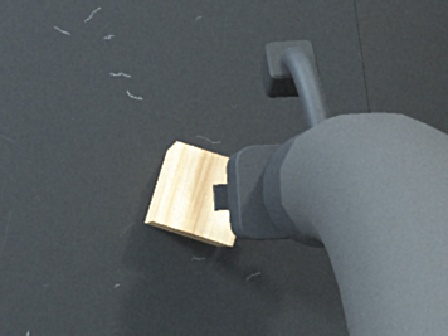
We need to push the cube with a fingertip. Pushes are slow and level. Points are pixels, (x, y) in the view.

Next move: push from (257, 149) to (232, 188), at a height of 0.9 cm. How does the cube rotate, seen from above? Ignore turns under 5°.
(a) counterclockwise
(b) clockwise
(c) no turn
b
